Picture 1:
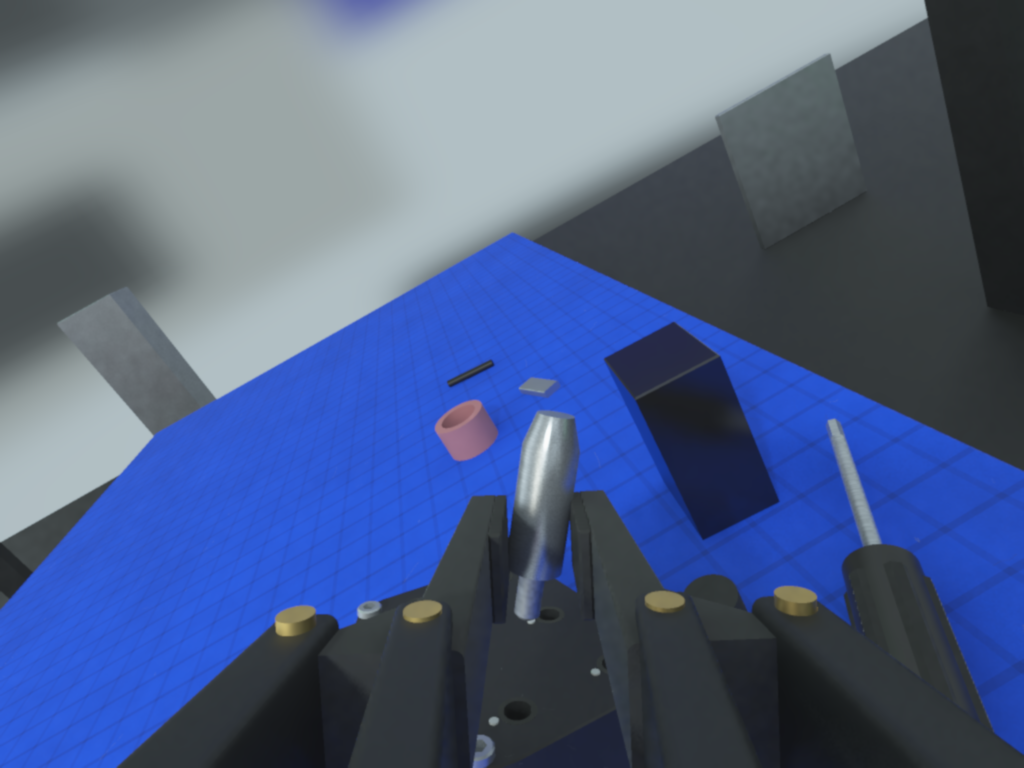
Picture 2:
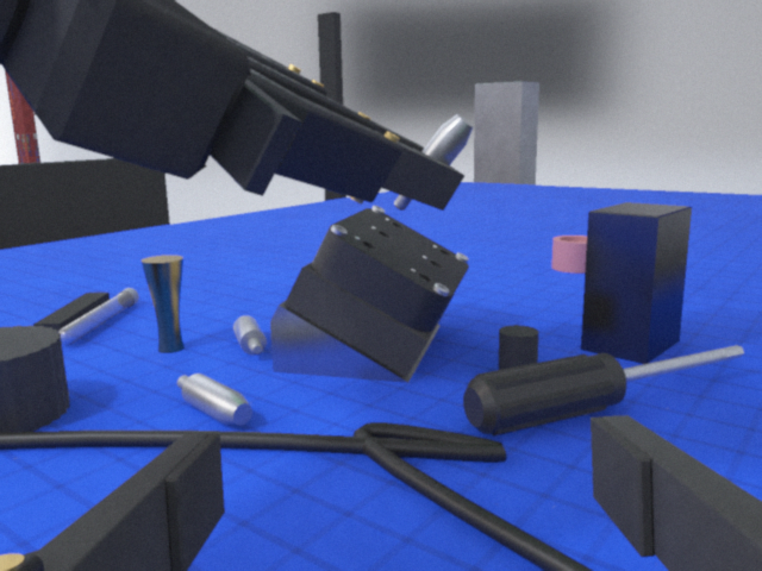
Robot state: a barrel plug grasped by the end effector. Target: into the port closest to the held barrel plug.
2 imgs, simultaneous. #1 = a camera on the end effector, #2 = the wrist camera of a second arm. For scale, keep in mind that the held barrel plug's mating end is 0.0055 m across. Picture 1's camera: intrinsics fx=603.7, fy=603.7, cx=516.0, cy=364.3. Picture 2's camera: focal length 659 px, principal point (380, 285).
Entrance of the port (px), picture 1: (517, 710)
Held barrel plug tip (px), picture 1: (526, 616)
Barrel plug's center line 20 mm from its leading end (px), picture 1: (539, 526)
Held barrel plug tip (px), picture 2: (398, 207)
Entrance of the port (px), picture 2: (368, 245)
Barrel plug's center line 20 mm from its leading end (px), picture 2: (427, 169)
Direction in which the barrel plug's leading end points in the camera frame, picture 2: [-0.58, 0.71, 0.41]
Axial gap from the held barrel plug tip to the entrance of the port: 20.4 mm
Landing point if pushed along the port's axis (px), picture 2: (376, 249)
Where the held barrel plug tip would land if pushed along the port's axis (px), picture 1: (531, 703)

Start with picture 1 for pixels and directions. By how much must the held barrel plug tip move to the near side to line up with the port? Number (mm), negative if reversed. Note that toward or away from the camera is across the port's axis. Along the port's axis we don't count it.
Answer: 1.9

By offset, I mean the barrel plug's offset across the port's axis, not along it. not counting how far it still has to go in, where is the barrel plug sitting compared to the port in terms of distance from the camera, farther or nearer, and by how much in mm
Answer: farther, 1.9 mm

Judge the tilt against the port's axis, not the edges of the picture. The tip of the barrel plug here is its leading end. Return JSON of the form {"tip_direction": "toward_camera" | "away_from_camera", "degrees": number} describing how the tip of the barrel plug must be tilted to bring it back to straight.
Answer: {"tip_direction": "away_from_camera", "degrees": 2}

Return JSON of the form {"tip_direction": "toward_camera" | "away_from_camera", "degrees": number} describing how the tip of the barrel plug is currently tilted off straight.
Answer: {"tip_direction": "toward_camera", "degrees": 2}

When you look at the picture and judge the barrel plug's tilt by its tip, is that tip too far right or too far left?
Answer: The tip is too far left.

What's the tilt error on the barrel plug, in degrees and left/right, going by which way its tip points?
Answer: 11° left

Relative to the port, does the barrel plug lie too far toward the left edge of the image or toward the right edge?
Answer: It lies too far toward the right edge.

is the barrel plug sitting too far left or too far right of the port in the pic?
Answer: too far right
